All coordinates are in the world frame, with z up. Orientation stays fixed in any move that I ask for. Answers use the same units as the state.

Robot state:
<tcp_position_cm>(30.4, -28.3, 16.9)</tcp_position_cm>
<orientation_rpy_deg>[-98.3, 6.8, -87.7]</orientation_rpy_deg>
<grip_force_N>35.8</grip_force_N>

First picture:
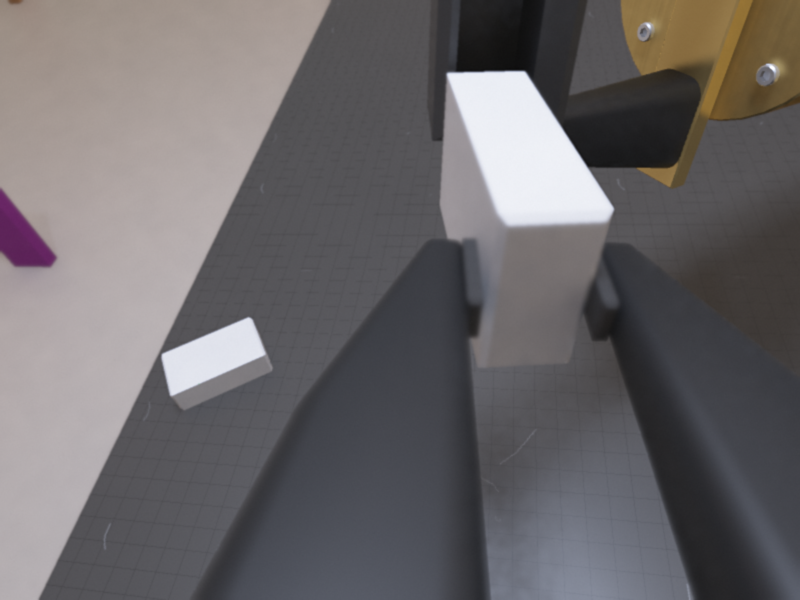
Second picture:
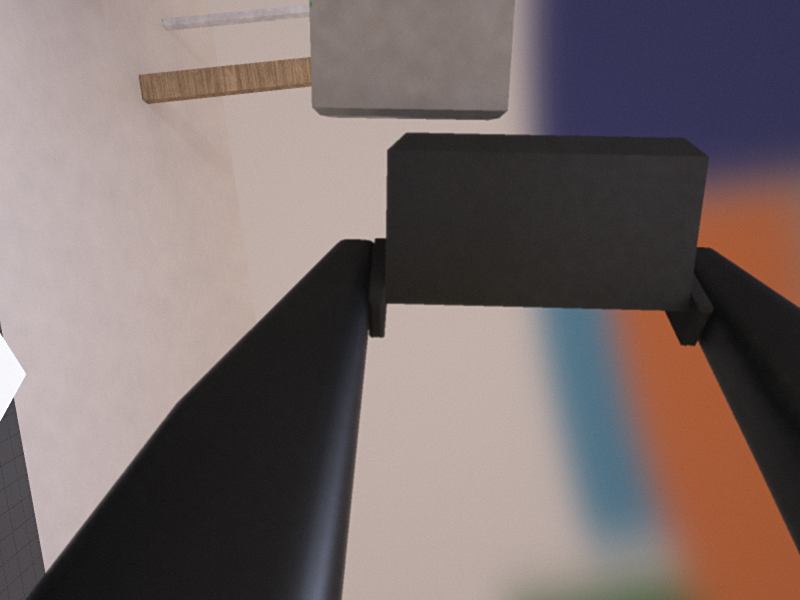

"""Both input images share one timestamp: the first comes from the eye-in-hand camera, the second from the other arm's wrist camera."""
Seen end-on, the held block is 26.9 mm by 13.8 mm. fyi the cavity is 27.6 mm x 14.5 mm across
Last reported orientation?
[-98.3, 6.8, -87.7]
